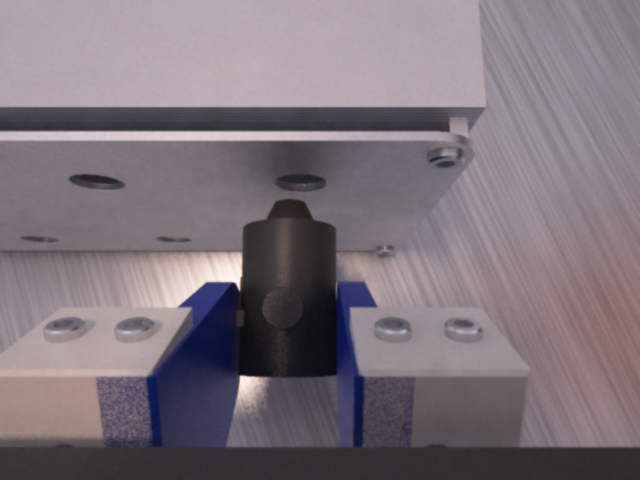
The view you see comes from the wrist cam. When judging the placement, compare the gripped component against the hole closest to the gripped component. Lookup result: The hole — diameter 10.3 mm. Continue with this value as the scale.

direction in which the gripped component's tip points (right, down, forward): [0.00, -0.98, 0.21]
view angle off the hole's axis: 71 degrees
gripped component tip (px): (290, 203)
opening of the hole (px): (301, 183)
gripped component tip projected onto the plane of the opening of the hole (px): (290, 193)
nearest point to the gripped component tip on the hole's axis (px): (301, 193)
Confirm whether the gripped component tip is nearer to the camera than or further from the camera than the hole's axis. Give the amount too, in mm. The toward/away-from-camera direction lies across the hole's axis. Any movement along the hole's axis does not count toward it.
further, 7 mm
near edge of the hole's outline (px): (301, 174)
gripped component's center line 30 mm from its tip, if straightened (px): (288, 348)
